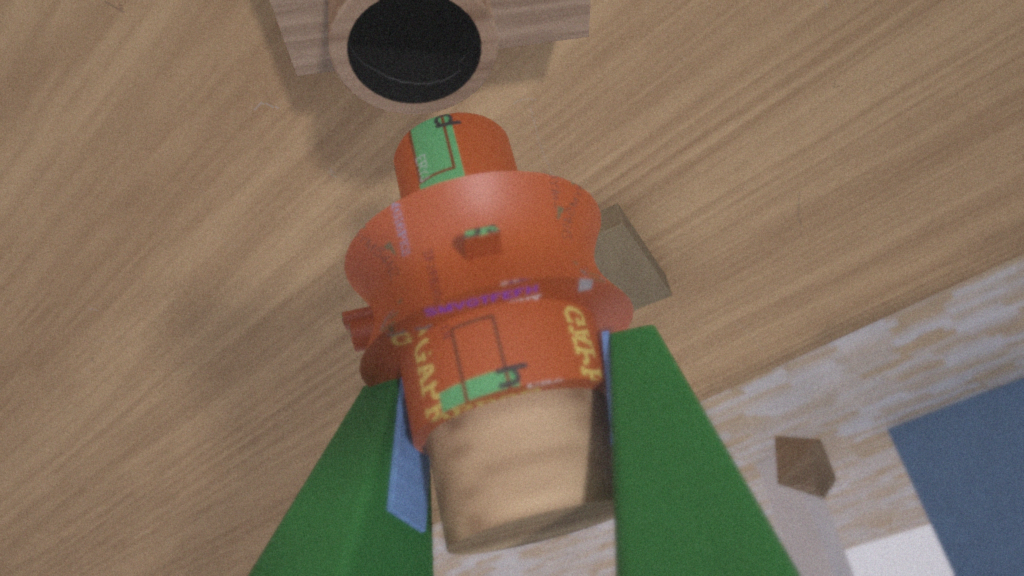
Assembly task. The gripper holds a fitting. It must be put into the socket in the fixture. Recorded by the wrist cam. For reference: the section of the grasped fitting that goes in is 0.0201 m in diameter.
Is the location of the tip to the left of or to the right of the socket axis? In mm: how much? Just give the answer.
right, 4 mm

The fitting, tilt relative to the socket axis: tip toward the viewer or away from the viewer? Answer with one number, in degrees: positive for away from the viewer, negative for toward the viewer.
-6

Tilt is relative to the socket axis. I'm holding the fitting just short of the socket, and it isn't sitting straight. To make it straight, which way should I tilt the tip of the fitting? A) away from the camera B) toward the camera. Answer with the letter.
A

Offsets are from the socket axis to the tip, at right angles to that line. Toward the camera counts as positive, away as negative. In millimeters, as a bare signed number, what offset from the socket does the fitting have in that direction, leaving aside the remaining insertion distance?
-15

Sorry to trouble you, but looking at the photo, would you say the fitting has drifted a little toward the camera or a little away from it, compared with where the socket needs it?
away

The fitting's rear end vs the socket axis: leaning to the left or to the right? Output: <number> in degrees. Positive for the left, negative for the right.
-5

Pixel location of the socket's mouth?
(415, 52)

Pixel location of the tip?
(451, 151)

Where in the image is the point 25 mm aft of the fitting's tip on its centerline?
(481, 275)

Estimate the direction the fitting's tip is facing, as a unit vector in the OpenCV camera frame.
[-0.23, -0.86, 0.45]

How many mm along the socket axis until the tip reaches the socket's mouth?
8 mm

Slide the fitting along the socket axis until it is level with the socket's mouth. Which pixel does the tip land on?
(446, 119)
